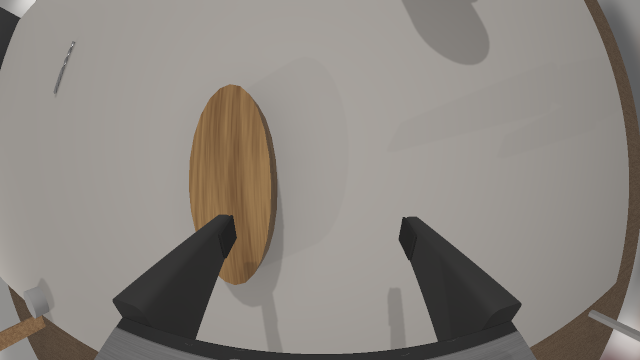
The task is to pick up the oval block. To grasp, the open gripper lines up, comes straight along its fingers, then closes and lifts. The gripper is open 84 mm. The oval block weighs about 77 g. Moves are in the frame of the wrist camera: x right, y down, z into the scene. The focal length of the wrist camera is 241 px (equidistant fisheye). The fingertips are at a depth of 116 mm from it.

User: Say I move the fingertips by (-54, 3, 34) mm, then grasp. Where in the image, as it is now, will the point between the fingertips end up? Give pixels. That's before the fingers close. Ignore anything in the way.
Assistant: (235, 220)

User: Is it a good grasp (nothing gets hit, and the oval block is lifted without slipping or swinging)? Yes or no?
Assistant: Yes
